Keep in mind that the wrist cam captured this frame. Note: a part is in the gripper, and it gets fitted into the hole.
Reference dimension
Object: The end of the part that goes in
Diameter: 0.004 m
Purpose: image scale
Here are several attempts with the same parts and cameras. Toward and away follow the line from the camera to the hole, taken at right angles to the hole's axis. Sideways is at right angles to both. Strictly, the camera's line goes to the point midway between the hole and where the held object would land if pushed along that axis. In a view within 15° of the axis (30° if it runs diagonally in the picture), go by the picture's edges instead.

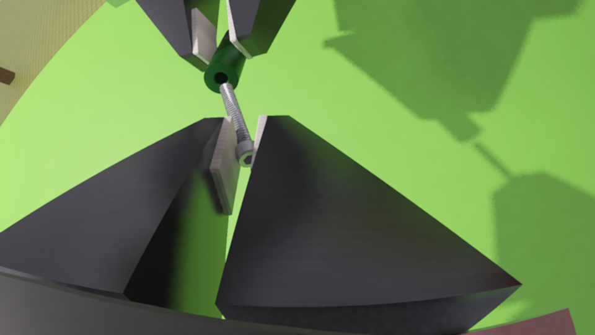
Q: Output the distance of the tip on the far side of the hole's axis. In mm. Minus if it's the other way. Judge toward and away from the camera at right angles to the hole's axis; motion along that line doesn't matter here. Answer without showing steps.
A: +0.7

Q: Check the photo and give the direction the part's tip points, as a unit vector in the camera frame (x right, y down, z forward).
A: [-0.35, -0.73, 0.59]

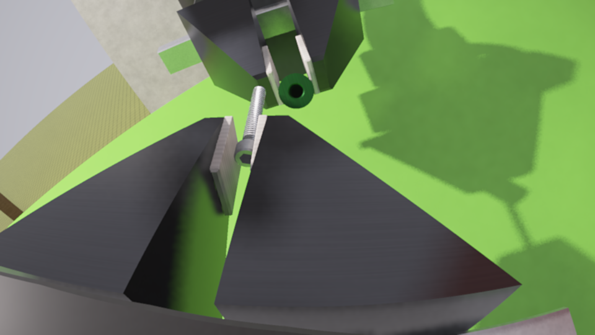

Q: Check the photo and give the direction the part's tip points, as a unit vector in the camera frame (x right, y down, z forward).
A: [0.01, -0.70, 0.71]

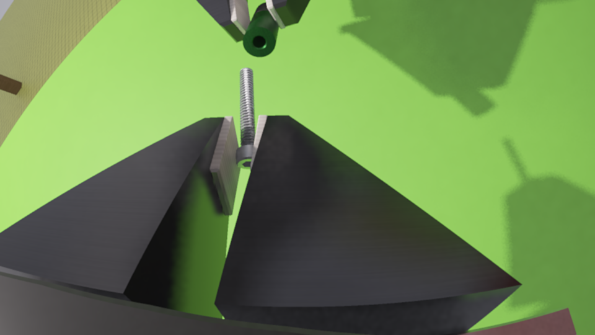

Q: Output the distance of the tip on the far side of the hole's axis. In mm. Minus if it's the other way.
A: +2.9

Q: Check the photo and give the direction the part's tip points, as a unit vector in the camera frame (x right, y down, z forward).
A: [-0.11, -0.89, 0.44]

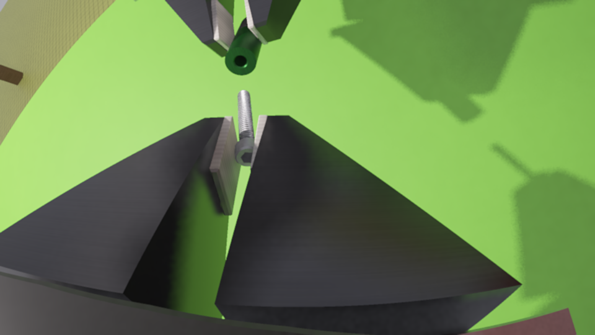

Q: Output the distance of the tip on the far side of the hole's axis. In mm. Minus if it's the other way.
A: +2.5

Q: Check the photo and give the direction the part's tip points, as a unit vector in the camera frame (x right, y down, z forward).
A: [-0.17, -0.66, 0.74]
